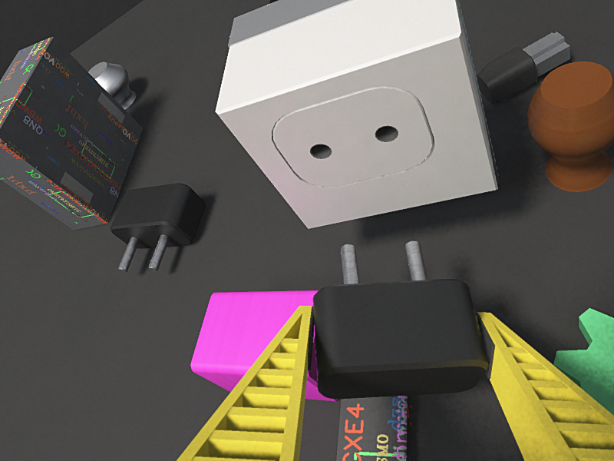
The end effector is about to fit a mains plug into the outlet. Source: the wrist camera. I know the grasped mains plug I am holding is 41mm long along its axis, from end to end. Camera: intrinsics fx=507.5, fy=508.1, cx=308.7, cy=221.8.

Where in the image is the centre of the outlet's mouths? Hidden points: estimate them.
(352, 143)
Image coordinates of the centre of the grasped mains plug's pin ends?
(379, 245)
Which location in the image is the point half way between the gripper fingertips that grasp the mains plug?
(392, 324)
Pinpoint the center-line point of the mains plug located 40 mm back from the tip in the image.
(400, 379)
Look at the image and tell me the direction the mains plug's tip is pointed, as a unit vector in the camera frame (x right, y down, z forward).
[-0.05, -0.80, 0.60]
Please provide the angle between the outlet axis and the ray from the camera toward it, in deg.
47°
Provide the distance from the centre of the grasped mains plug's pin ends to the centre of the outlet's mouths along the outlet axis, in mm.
16.5 mm
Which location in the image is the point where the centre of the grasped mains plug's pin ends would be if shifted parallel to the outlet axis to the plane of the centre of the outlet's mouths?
(378, 200)
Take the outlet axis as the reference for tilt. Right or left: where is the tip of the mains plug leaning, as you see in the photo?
left
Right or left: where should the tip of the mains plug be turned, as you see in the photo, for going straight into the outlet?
right
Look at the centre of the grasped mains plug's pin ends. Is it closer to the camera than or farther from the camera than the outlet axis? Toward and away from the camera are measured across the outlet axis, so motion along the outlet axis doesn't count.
Farther
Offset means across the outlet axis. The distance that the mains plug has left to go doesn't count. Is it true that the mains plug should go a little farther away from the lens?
No
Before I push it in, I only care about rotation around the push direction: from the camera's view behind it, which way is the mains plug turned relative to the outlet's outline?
Clockwise
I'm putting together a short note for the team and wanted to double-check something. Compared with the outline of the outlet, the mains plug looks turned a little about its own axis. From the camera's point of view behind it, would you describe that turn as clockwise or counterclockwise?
Clockwise
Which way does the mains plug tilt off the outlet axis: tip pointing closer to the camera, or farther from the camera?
Farther
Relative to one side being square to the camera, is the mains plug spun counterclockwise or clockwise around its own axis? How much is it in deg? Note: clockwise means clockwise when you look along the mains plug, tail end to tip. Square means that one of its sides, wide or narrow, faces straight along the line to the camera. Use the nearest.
Clockwise, 10°
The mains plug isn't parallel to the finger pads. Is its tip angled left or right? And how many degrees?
Left, 6°
